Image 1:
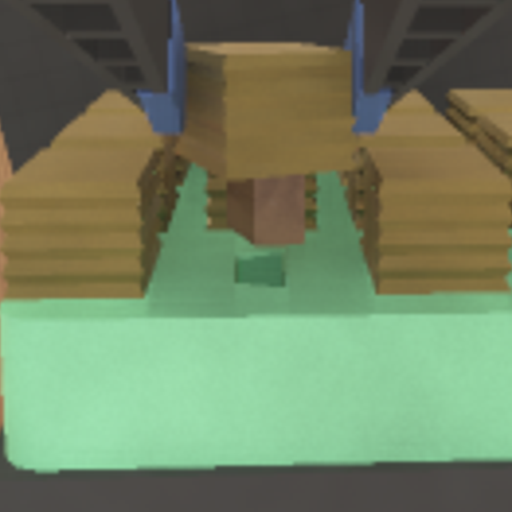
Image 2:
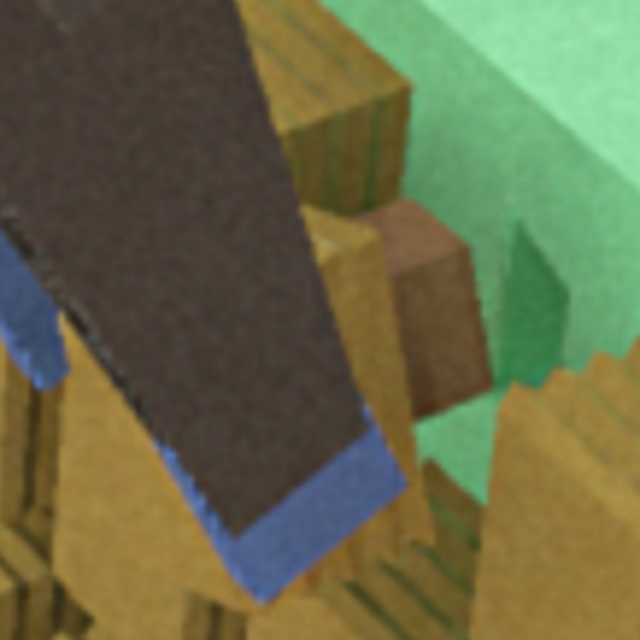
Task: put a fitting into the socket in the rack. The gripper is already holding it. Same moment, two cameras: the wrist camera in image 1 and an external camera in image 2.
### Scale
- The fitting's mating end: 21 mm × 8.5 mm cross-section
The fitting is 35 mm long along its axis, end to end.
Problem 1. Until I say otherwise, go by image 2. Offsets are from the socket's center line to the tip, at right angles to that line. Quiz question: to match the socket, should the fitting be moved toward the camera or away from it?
Away from it

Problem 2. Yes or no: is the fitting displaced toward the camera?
Yes

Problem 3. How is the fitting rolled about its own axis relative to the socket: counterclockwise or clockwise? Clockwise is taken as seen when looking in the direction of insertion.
counterclockwise

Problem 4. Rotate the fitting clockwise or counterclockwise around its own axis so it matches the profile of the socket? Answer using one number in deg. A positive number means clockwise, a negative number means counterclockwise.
21.2

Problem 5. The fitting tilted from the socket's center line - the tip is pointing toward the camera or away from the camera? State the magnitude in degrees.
toward, 1.3 degrees

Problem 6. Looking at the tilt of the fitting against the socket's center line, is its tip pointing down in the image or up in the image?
up

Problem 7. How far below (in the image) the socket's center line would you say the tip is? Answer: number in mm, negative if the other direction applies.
-4.4

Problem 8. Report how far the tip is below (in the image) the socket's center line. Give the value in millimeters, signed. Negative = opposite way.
-4.4
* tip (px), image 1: [261, 234]
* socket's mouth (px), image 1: [261, 267]
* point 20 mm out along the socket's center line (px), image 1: [260, 168]
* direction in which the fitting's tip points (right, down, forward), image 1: [0.00, 0.99, 0.12]
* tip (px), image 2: [457, 307]
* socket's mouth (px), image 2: [528, 330]
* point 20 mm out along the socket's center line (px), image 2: [353, 397]
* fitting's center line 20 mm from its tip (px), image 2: [280, 381]
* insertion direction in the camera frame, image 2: [0.88, -0.33, 0.33]
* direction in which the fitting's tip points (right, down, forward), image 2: [0.88, -0.36, 0.31]
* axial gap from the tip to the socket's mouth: 8.7 mm
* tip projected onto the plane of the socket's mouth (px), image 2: [534, 278]
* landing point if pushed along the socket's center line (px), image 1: [261, 278]

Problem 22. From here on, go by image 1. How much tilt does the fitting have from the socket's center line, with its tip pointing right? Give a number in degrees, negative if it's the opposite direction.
0.3
